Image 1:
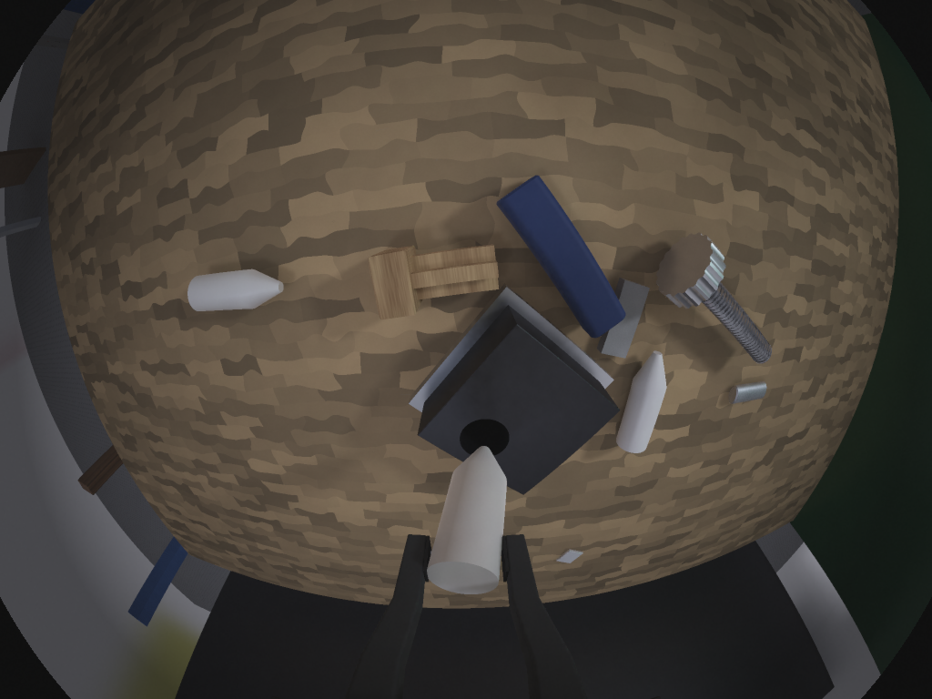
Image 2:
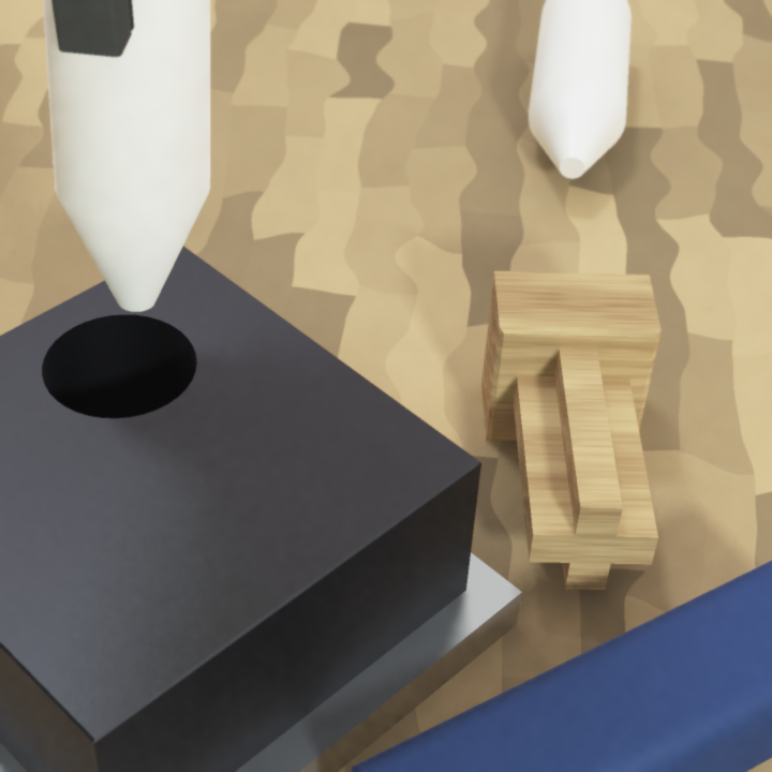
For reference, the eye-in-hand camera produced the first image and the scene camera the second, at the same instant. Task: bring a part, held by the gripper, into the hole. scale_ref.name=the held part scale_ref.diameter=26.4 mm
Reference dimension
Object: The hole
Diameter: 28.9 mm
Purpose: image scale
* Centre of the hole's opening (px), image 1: (484, 439)
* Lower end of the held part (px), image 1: (484, 450)
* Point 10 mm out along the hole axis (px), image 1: (485, 450)
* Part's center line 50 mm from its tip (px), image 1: (472, 523)
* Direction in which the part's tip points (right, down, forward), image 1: [0.14, -0.37, 0.92]
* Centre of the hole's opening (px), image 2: (119, 364)
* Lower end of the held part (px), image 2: (136, 301)
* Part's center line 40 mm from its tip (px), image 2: (130, 98)
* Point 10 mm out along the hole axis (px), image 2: (115, 324)
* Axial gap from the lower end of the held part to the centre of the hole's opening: 15 mm
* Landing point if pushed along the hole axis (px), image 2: (142, 363)
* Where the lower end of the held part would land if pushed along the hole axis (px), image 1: (482, 433)
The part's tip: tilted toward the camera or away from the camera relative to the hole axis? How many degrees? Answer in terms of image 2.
Toward, 8°
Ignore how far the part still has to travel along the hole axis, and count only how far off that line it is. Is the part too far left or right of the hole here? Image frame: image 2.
right
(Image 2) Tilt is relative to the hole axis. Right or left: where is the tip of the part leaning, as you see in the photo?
left
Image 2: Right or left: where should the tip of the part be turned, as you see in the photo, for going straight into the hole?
right
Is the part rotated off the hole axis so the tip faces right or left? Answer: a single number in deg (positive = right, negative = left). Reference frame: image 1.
8
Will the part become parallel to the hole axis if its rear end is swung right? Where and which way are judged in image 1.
Yes
